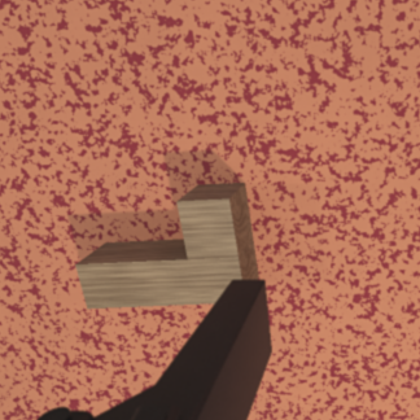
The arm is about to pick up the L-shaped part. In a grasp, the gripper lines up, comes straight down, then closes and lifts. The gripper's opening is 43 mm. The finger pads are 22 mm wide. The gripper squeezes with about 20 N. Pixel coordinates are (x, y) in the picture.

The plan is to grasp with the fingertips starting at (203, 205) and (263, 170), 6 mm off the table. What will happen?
A finger hits the L-shaped part on the way in.
